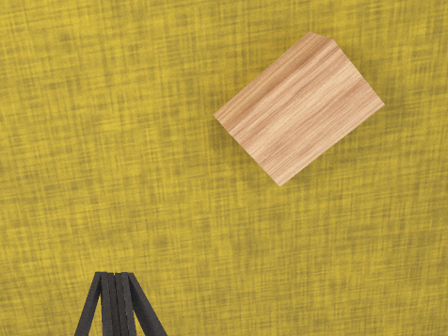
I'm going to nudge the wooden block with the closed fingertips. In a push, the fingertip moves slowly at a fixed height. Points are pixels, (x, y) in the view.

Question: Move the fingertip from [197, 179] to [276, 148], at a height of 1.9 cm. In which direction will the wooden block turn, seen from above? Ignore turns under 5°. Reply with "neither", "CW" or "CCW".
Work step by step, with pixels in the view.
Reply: In the view, it goes mostly right.
The center of mass is at [294, 110]. Projected to the push's height, it's at [298, 113].
The push's line passes below the center of mass.
Pushing right, below the center of mass, turns it counterclockwise.
Answer: CCW
